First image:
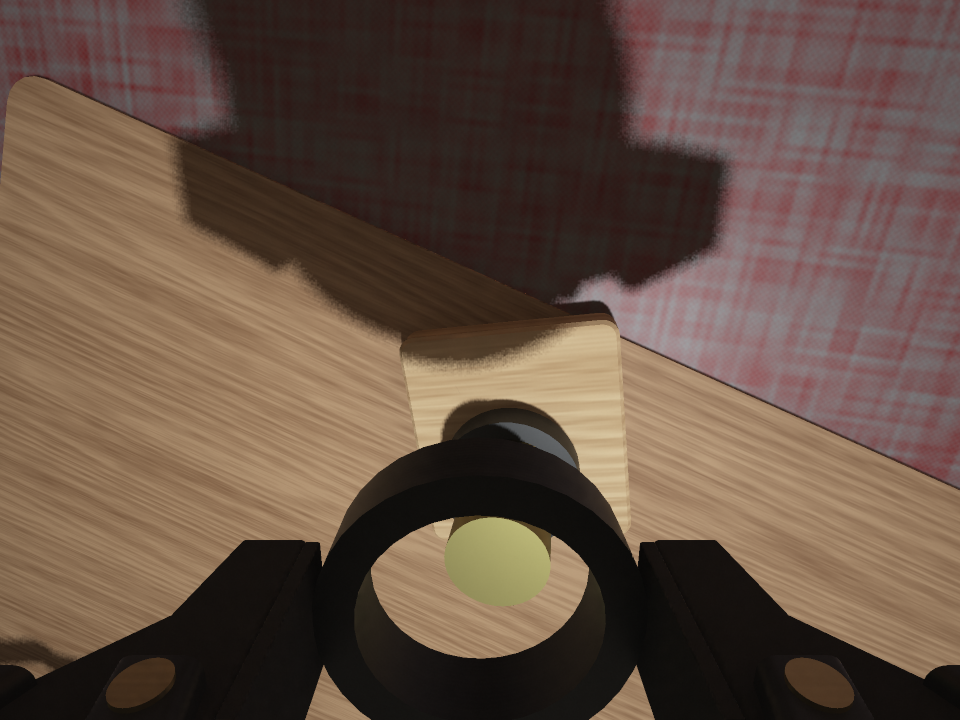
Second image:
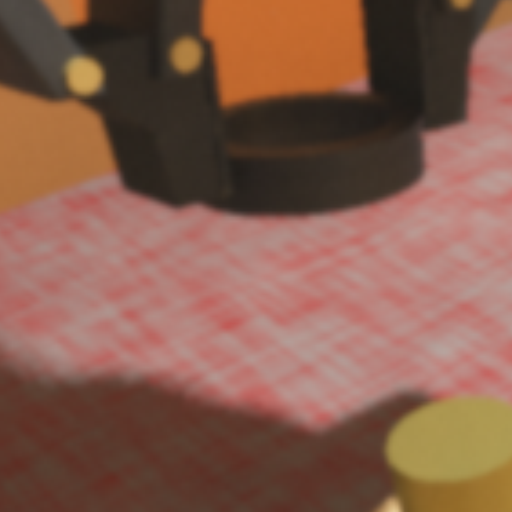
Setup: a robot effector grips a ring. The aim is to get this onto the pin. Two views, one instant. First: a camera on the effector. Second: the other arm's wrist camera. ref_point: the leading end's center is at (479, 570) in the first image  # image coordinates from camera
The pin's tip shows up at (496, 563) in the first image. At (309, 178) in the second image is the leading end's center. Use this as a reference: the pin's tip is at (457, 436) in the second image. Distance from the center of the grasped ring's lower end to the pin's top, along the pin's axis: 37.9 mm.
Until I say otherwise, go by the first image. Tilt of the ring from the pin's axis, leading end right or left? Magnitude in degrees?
Left, 7 degrees
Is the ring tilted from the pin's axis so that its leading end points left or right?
Left
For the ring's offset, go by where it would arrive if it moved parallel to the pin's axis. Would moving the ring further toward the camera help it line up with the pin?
No
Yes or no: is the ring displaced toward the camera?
Yes
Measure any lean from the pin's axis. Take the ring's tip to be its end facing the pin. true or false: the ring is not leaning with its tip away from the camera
false
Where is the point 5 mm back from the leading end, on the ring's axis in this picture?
(479, 597)
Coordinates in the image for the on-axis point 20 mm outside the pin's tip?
(484, 638)
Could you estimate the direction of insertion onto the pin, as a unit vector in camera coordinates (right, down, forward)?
[0.14, -0.32, 0.94]
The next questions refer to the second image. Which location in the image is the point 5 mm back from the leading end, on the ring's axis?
(306, 149)
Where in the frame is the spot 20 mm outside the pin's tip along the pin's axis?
(439, 331)
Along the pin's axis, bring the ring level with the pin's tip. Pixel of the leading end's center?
(349, 373)
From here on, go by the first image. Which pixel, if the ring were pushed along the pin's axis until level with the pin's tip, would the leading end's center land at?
(506, 437)
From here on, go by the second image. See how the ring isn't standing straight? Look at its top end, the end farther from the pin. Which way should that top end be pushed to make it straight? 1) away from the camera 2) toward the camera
2
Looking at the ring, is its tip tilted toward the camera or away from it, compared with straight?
toward
